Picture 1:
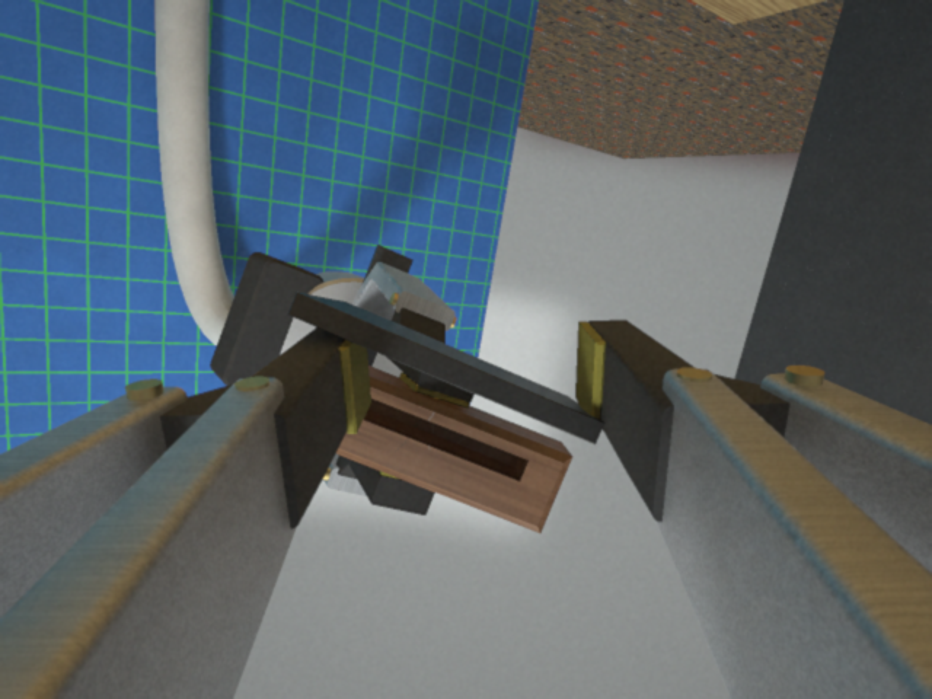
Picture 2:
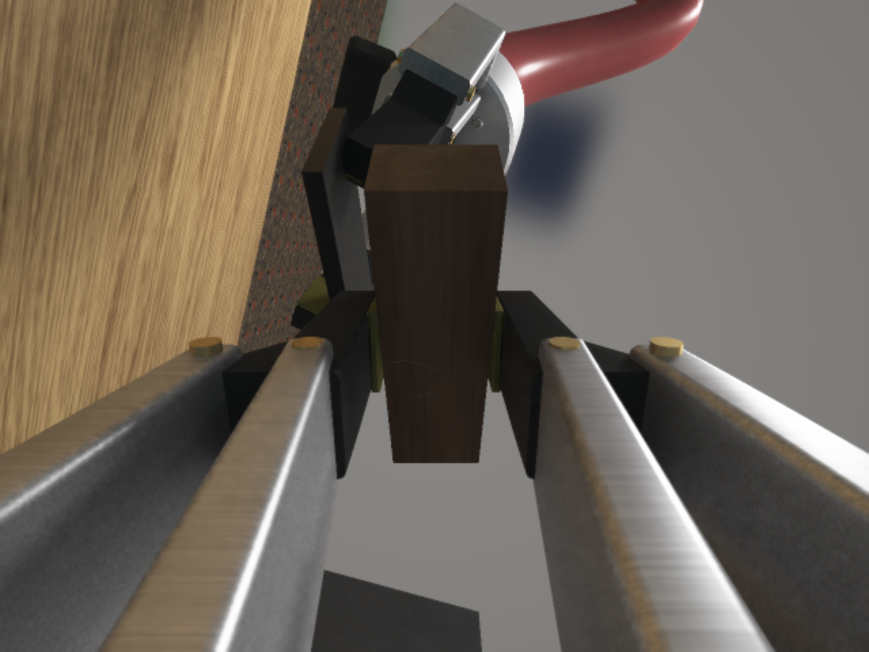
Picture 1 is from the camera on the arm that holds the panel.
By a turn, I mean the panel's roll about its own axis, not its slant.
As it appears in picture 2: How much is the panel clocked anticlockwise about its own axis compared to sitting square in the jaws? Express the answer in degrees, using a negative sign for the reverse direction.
24
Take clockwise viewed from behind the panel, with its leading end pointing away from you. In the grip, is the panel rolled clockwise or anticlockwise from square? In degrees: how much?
24° clockwise
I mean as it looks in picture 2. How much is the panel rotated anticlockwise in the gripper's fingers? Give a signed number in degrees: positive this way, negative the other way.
24
